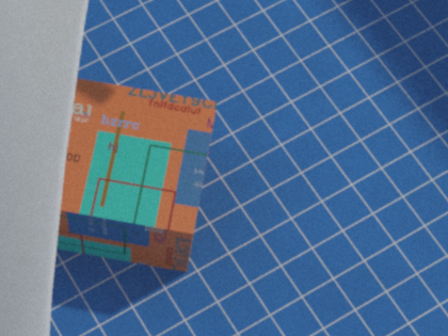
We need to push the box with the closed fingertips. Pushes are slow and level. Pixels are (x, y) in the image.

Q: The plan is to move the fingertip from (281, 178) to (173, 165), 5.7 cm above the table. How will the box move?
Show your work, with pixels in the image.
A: In the image, it goes mostly left.
The center of mass is at (126, 176). Projected to the push's height, it's at (126, 162).
The push's line passes through the center of mass.
Pushing left, through the center of mass, slides it with almost no turn.
Answer: It slides along with almost no turn.
